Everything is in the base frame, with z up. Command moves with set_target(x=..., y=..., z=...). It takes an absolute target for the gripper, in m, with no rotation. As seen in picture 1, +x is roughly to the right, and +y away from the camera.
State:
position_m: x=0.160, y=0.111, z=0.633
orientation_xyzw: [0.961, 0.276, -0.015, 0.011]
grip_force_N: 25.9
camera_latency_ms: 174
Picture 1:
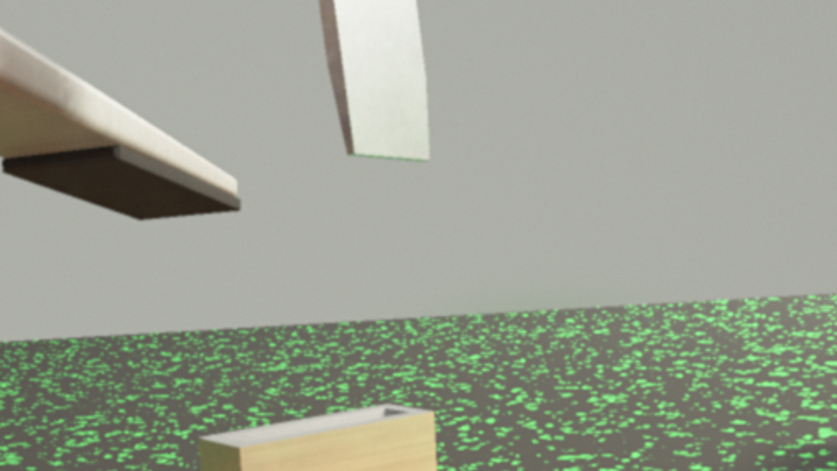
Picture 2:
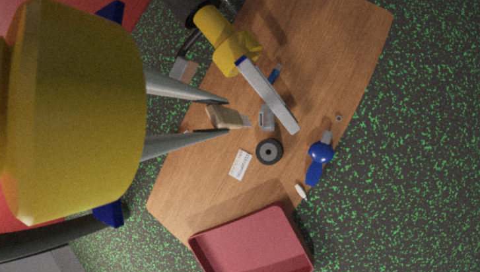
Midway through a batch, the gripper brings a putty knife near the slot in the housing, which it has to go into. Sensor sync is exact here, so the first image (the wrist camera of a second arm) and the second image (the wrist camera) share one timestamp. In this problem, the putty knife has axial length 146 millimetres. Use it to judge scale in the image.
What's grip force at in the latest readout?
25.9 N

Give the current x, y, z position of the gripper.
x=0.160, y=0.111, z=0.633
